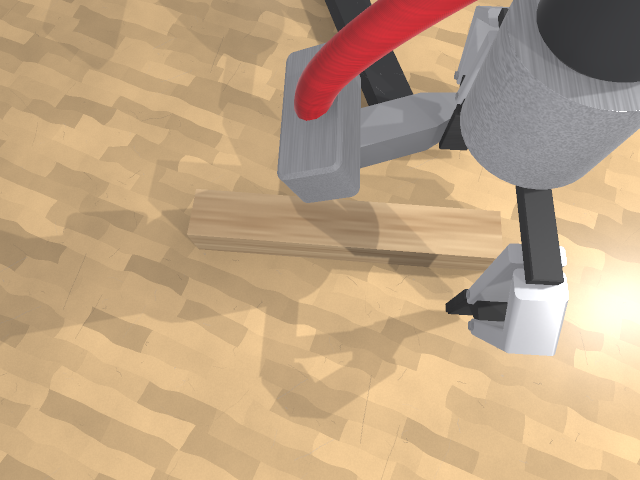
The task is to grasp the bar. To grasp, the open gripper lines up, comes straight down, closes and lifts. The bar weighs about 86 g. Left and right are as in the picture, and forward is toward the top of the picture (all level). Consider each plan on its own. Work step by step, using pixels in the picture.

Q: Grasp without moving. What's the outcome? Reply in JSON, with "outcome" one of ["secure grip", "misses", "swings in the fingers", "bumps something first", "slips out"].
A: Open fingertips: (460, 304) and (453, 150)
Their height above the table: 0.9 cm
Way in: clear.
The fingers overlap it by 1.7 cm from their tips.
Width at the pads: 3.1 cm
Once gripped, the pads press on it head-on.
Weight: about 86 g
Center of mass: (343, 230), 7.1 cm horizontally from the middle of where it's gripped
The pads can hold that.
Answer: {"outcome": "secure grip"}

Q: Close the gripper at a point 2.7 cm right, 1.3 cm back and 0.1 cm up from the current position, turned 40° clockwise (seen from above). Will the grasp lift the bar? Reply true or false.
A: Open fingertips: (452, 302) and (551, 185)
Their height above the table: 1.0 cm
Way in: clear.
The fingers overlap it by 1.6 cm from their tips.
They only catch its edge, so the first finger pushes it aside.
Answer: false

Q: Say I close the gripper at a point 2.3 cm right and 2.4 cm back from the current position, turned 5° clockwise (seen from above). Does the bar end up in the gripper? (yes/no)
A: Open fingertips: (497, 344) and (499, 181)
Their height above the table: 0.9 cm
Way in: clear.
The fingers overlap it by 1.7 cm from their tips.
Width at the pads: 2.9 cm
Once gripped, the pads press on it head-on.
Weight: about 86 g
Center of mass: (343, 230), 9.1 cm horizontally from the middle of where it's gripped
The pads can hold that.
Answer: yes

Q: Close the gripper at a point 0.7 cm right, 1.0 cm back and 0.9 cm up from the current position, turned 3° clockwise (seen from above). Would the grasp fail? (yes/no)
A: Open fingertips: (477, 318) and (474, 156)
Their height above the table: 1.8 cm
Way in: clear.
The fingers overlap it by 0.8 cm from their tips.
Width at the pads: 3.0 cm
Once gripped, the pads press on it head-on.
Weight: about 86 g
Center of mass: (343, 230), 7.9 cm horizontally from the middle of where it's gripped
The pads can hold that.
Answer: no

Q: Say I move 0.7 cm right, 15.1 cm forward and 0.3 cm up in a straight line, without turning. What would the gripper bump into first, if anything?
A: Path of the gripper's tip: (456, 222) to (445, 32)
Height above the table: 0.9 cm to 1.2 cm
After 0.4 cm, a finger hits the hammer at (447, 119).
Answer: The hammer
